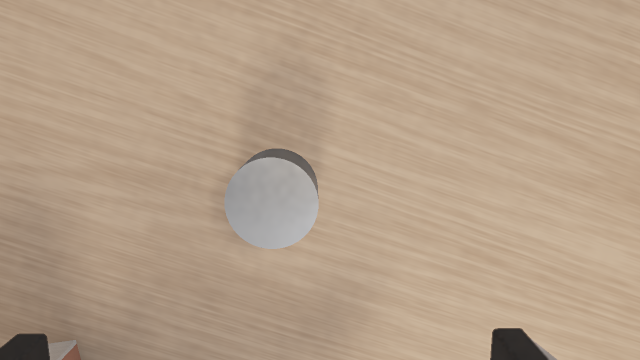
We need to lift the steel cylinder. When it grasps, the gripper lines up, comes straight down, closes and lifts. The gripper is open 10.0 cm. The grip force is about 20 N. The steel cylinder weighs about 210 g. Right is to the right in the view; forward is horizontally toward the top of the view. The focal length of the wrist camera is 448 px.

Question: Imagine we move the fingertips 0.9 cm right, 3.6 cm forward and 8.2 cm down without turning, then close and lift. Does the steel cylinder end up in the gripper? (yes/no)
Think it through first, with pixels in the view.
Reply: Open fingertips: [185, 155] and [438, 154]
Their height above the table: 1.5 cm
Way in: clear.
The fingers overlap it by 1.3 cm from their tips.
They only catch its edge, so the first finger pushes it aside.
Answer: no
